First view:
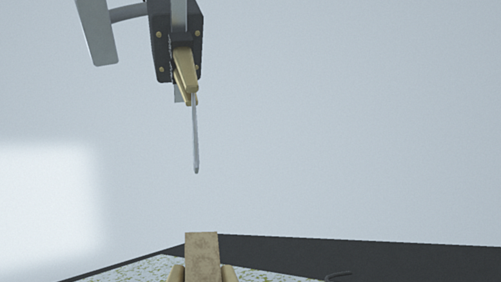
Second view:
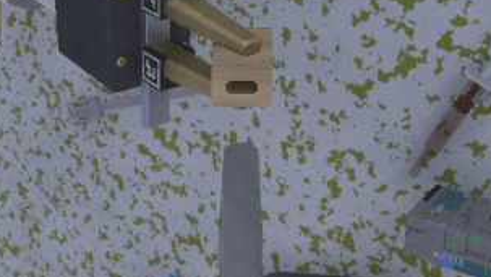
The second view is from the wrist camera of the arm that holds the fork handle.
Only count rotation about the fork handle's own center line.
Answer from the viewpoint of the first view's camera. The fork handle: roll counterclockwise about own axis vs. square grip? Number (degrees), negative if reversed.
0

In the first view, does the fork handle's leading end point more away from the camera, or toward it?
Toward
